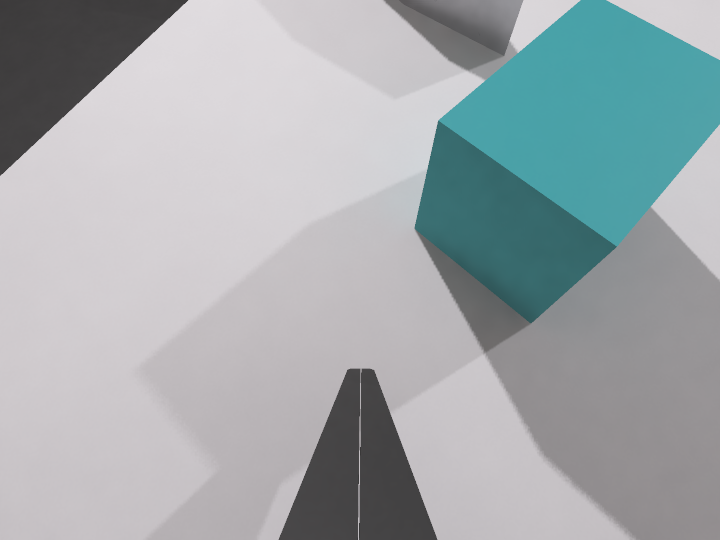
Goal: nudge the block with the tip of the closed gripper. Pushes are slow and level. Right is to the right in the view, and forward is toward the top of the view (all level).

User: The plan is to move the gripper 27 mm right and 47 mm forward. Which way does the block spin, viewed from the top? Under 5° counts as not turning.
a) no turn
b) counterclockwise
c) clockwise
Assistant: c

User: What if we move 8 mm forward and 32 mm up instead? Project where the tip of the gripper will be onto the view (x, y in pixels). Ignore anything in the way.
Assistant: (361, 292)

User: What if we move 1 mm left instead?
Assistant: (357, 375)

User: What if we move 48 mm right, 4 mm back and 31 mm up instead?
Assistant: (650, 361)

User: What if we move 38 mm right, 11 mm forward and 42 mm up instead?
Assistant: (598, 249)
